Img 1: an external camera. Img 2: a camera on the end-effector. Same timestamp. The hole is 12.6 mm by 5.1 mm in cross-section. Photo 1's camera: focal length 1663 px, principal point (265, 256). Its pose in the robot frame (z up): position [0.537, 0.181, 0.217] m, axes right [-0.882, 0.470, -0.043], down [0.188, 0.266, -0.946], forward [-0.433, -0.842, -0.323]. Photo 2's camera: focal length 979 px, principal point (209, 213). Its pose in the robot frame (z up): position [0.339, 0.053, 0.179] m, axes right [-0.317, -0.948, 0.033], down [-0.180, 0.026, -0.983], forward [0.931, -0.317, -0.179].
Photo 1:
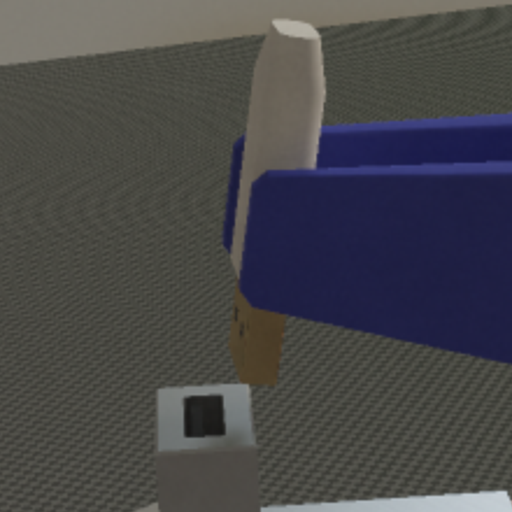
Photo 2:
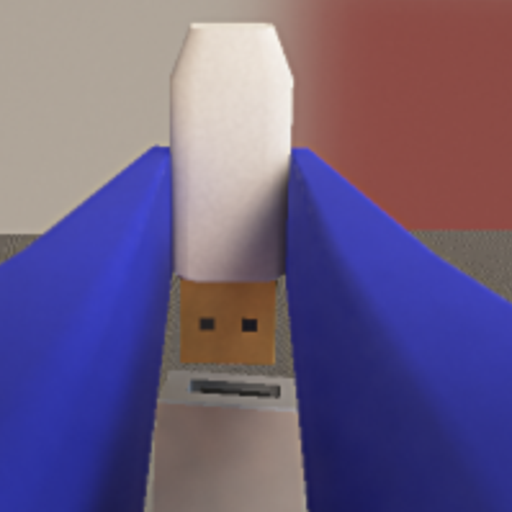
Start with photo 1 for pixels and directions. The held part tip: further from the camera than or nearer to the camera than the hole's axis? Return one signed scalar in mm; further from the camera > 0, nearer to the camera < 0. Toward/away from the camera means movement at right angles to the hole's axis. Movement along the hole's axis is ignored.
-0.5
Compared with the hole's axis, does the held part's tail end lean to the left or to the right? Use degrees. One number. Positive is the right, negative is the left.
+10
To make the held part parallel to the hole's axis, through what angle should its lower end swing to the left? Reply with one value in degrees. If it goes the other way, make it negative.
-10
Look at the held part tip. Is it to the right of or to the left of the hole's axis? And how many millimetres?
right, 6.2 mm
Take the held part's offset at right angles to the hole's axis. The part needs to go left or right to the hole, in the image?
Left
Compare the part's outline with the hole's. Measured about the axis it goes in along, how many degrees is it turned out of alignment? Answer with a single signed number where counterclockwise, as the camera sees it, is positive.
+5 degrees
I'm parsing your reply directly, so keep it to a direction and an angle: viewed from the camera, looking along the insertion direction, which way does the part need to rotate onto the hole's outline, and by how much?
clockwise 5°
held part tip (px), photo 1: (251, 366)
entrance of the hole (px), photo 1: (204, 415)
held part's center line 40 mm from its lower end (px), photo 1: (293, 48)
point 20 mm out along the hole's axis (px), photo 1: (194, 264)
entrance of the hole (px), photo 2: (234, 388)
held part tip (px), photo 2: (227, 356)
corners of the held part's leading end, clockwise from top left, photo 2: (181, 348), (273, 349), (274, 366), (180, 364)
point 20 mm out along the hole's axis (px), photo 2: (240, 244)
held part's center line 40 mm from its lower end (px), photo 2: (231, 46)
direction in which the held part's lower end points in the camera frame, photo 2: [0.00, 0.94, 0.34]
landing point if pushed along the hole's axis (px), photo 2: (225, 404)
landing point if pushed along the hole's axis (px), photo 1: (254, 414)
